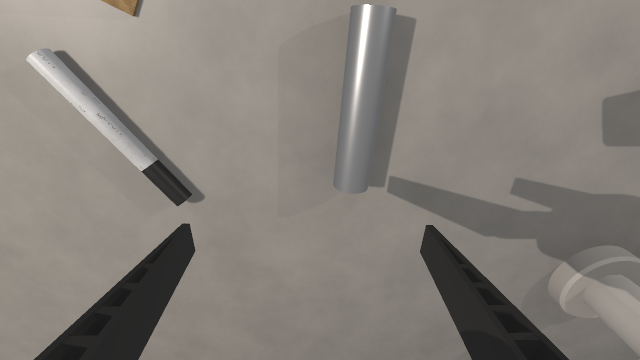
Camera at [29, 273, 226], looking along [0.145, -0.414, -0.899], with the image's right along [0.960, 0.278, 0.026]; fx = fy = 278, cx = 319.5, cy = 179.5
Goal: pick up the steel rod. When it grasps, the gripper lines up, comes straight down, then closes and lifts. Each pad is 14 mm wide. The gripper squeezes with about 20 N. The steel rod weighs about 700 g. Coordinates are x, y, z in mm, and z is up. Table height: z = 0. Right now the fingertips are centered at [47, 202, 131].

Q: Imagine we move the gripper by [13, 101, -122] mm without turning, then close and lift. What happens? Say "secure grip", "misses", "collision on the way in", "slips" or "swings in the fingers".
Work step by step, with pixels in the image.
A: Open fingertips: [297, 8] and [440, 13]
Their height above the table: 9 mm
Way in: clear.
The fingers overlap it by 21 mm from their tips.
Width at the pads: 29 mm
Once gripped, the pads press on it head-on.
Weight: about 700 g
Center of mass: [360, 108], 63 mm horizontally from the middle of where it's gripped
That's more twist than the pads can resist.
Answer: swings in the fingers

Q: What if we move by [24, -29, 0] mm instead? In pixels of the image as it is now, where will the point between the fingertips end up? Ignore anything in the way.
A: [342, 295]

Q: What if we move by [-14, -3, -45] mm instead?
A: [284, 187]
